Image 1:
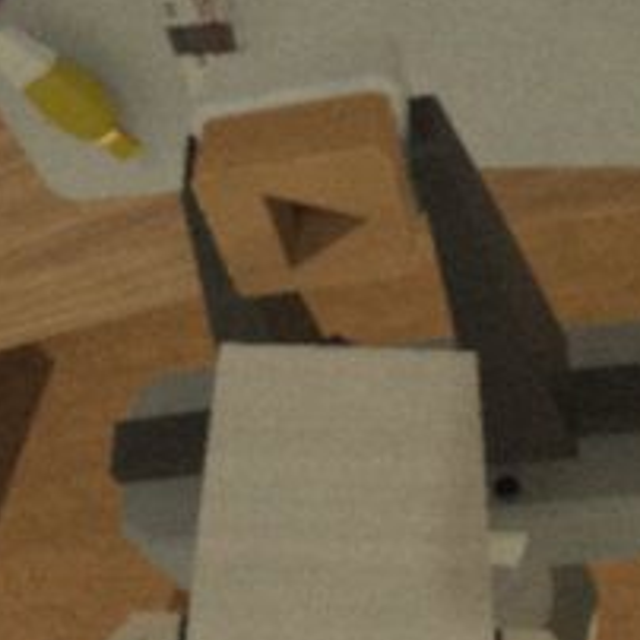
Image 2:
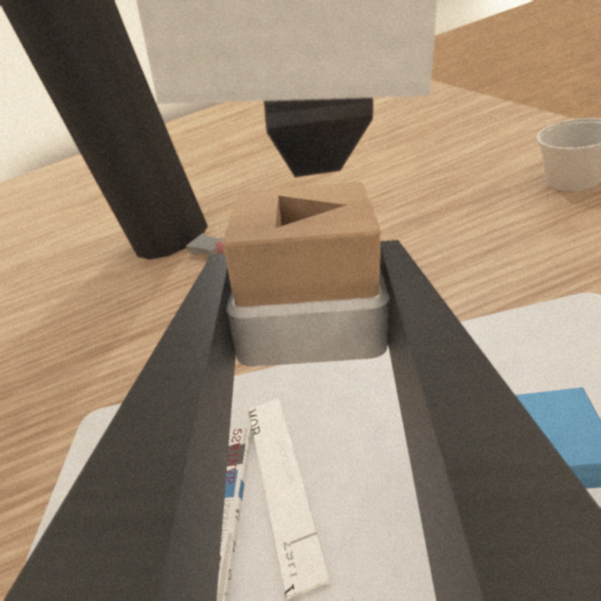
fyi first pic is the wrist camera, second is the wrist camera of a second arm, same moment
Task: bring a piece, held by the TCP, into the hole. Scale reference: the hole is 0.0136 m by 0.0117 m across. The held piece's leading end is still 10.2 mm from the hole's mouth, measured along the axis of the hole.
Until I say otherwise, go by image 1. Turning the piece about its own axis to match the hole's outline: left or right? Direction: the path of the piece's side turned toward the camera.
left

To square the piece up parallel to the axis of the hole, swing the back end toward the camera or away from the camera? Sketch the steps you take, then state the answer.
Tip at [347, 350]
30 mm back along its center line: [342, 554]
If it were straight, that would be at [339, 561]
The difference has a component of 6.9 px toward the camera
At about 4.61 px/mm, that's 6.9 / 4.61 = 1.5 mm
Its back end leans asin(1.5 / 30) = 3° that way, so its tip points away from the camera
Final answer: away

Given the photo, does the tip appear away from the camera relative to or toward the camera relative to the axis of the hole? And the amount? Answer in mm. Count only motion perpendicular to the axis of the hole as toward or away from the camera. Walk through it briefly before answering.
Image 1: tip at [347, 350], hole at [307, 228]
Image 2: tip at [313, 170], hole at [300, 208]
Let g be the gap along the axis, d the offset away from image 1's camera, and s the offset to the right in image 1
s ≈ 5.6 mm
In image 1 it looks 14.7 mm out along the axis: 0.68 g + 0.73 d - 0.02 s = 14.7
In image 2 it looks 4.7 mm out along the axis: 0.92 g - 0.37 d - 0.11 s = 4.7
Solving: g = 10.1 mm, d = 10.8 mm
Final answer: away, 10.8 mm

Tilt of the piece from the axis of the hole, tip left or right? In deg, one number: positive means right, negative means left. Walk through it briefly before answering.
Tip at [347, 350]
30 mm back along its center line: [342, 554]
If it were straight, that would be at [339, 561]
The difference has a component of 2.3 px right
At about 9.28 px/mm, that's 2.3 / 9.28 = 0.2 mm
Its back end leans asin(0.2 / 30) = 0° that way
Final answer: 0
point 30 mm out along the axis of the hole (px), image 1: [293, 424]
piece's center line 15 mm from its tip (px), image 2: [307, 40]
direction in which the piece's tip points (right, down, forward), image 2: [0.06, 0.85, 0.52]
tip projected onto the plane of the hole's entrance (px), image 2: [318, 240]
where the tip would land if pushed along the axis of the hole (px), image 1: [349, 291]
